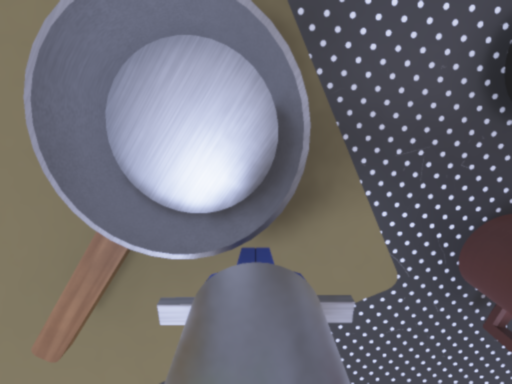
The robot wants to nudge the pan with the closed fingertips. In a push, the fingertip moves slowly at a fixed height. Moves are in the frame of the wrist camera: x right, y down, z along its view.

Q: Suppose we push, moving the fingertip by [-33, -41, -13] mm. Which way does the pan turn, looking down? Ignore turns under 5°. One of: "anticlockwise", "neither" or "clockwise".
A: neither
